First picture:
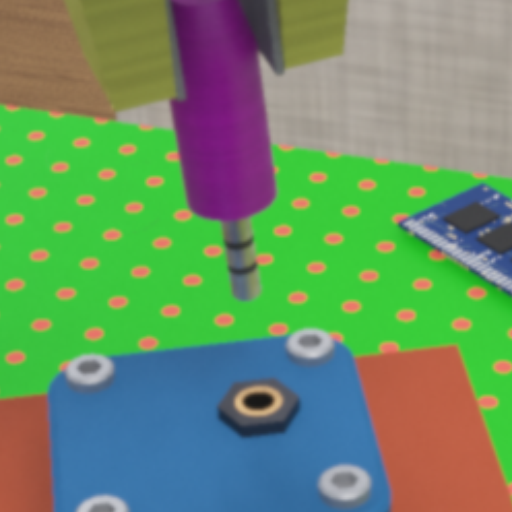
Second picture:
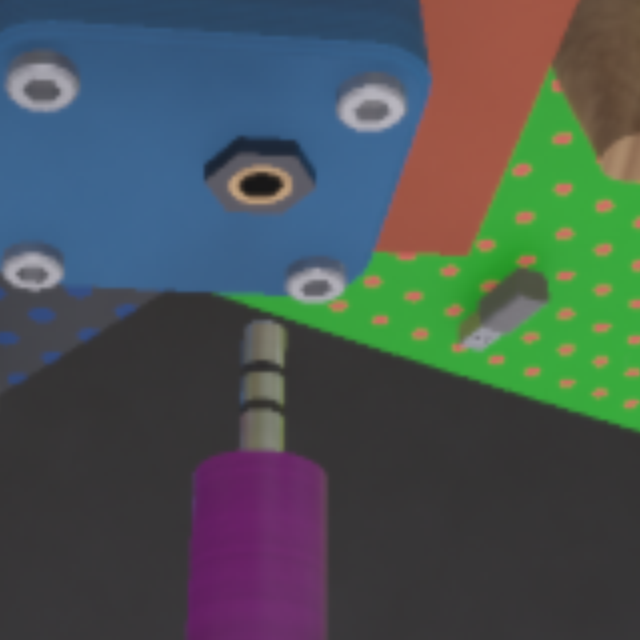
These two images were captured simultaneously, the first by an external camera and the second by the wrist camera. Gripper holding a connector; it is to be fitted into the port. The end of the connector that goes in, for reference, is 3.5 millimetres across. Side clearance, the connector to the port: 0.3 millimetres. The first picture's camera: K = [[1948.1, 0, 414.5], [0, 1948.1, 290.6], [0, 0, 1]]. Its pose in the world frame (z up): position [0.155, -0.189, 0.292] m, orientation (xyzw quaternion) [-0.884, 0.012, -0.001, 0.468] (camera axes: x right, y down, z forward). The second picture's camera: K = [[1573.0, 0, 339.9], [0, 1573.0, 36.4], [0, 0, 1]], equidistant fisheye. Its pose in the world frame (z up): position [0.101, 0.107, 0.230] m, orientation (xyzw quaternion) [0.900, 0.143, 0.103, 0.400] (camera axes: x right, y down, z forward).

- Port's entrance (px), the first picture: [258, 401]
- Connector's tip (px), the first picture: [247, 295]
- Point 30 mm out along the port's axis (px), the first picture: [243, 190]
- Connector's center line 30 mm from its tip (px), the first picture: [213, 72]
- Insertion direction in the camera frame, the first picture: [0.01, 0.83, 0.56]
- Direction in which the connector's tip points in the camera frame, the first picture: [0.07, 0.81, 0.58]
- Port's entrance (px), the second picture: [260, 185]
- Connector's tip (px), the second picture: [264, 326]
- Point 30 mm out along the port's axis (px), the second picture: [277, 490]
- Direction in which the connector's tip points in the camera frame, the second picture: [0.00, -0.75, 0.66]
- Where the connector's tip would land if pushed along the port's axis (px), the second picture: [257, 180]
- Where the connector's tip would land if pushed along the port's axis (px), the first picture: [254, 398]
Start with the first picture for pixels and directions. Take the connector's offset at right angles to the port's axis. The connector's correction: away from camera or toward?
Toward the camera.
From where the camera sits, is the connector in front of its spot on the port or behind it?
behind
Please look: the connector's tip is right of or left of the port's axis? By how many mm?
Left, 0.5 mm
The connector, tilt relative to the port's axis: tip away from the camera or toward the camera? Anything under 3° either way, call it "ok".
ok
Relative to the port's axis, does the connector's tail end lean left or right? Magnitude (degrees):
Left, 4°
